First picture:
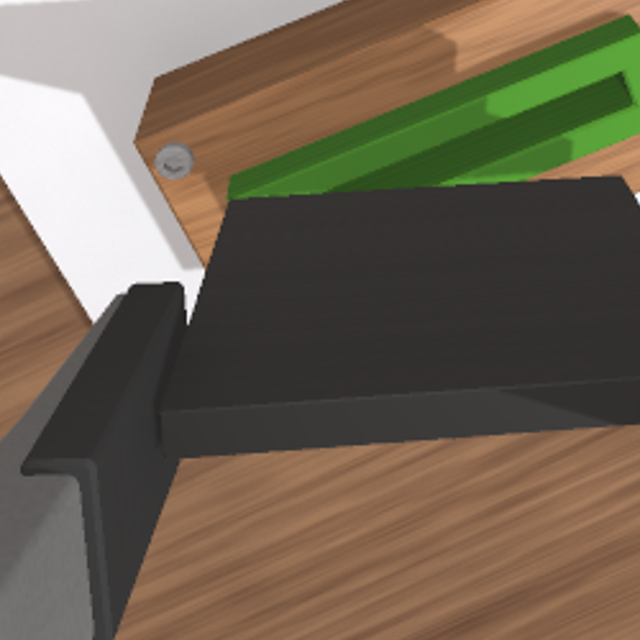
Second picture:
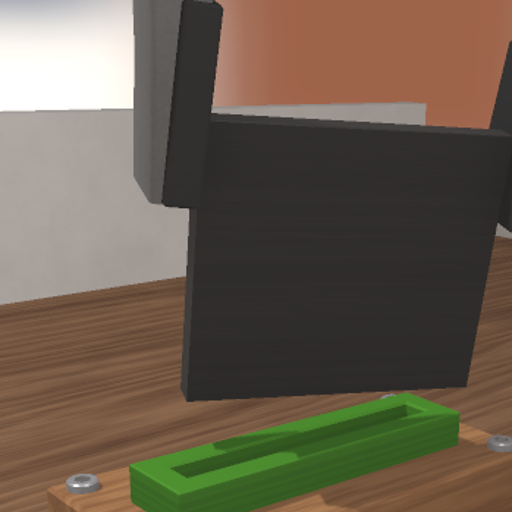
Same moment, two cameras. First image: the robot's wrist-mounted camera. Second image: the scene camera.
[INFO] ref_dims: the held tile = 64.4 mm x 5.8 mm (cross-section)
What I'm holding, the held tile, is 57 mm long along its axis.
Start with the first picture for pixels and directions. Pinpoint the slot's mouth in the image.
[453, 160]
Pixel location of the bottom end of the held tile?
[428, 202]
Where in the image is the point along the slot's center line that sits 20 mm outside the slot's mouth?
[470, 226]
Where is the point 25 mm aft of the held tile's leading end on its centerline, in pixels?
[438, 275]
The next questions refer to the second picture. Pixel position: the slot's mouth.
[308, 435]
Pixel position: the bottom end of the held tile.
[329, 388]
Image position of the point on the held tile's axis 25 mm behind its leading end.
[343, 281]
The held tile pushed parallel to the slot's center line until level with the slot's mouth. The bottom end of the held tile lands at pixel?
[329, 430]
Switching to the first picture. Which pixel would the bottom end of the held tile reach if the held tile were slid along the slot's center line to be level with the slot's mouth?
[422, 172]
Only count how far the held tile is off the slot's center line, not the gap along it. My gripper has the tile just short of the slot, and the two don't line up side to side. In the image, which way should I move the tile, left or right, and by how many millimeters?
Right, 5.7 mm
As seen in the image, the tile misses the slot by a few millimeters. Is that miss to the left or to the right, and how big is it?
To the left, 5.7 mm
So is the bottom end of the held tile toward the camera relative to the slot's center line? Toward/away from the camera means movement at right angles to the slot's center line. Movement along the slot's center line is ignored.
no
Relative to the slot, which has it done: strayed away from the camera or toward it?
away
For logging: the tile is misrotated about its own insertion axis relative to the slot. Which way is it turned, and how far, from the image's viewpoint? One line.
clockwise 20 degrees
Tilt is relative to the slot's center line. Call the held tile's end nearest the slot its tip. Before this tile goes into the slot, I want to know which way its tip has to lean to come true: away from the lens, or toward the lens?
Toward the lens
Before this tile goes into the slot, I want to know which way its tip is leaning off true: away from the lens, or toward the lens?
Away from the lens
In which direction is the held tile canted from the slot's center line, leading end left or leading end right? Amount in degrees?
right, 1°
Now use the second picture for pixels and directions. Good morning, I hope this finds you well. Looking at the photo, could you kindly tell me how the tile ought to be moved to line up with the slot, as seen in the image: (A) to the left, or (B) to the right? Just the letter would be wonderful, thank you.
A
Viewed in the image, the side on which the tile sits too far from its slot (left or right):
Right
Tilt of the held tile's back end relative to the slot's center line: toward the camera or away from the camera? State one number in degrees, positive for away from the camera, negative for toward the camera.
-7
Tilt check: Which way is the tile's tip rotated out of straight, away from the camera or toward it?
The tip is rotated 7° away from the camera.
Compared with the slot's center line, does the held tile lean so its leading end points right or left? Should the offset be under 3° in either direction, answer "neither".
left
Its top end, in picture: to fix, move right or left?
left
